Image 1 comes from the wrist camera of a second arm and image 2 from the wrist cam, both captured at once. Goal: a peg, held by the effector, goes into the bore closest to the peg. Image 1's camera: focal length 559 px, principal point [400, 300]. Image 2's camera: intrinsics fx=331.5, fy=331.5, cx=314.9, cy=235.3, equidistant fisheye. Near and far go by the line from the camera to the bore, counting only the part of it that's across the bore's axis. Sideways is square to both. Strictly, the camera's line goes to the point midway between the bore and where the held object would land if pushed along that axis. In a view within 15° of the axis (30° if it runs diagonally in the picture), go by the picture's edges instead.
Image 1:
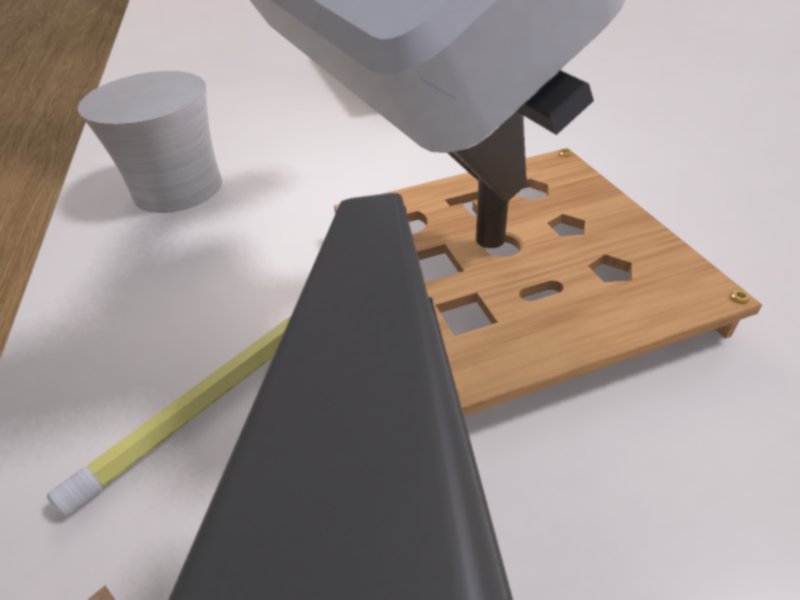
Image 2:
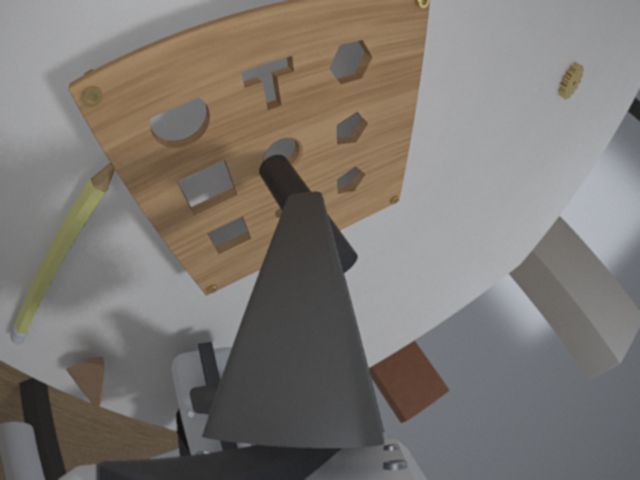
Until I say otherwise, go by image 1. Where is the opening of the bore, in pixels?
[502, 243]

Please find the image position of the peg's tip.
[490, 239]

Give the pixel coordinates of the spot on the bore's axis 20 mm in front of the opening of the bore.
[506, 203]

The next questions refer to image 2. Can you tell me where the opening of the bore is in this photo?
[283, 156]

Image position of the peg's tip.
[273, 167]

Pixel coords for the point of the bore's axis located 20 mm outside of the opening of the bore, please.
[306, 187]

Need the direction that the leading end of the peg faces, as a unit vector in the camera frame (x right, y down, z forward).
[-0.47, -0.71, 0.53]

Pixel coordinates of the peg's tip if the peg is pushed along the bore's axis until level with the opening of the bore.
[269, 161]

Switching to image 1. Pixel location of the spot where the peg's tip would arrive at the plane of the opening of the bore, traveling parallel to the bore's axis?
[489, 247]

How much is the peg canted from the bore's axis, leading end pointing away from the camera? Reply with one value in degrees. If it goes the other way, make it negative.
0.2
